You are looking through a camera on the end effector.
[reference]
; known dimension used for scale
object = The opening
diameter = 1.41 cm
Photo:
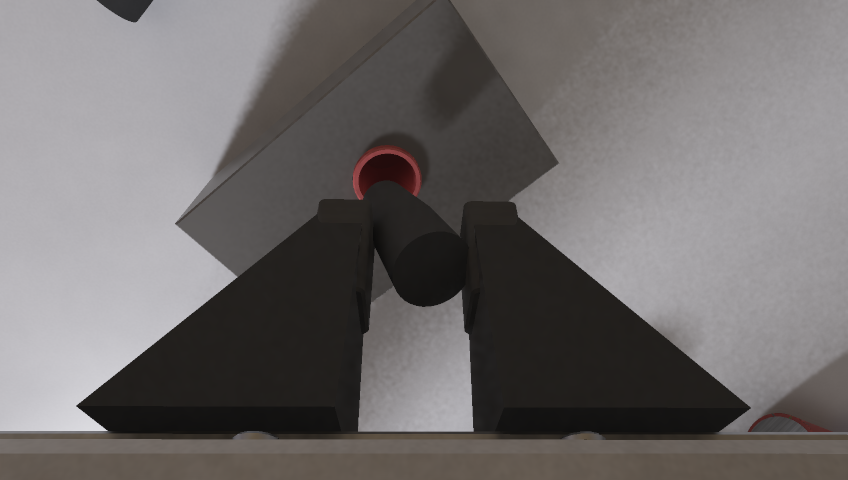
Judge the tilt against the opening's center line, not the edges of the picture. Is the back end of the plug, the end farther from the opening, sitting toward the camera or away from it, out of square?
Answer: Away from it
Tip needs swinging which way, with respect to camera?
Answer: Away from the camera.
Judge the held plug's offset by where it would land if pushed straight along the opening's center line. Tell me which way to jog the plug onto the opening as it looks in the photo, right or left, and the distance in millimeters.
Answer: Right, 1 millimeter
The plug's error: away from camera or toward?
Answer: Away from the camera.
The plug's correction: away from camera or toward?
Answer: Toward the camera.
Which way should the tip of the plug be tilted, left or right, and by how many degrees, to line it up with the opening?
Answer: Right, 12 degrees
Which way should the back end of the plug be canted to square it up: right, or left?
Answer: It should be canted left.
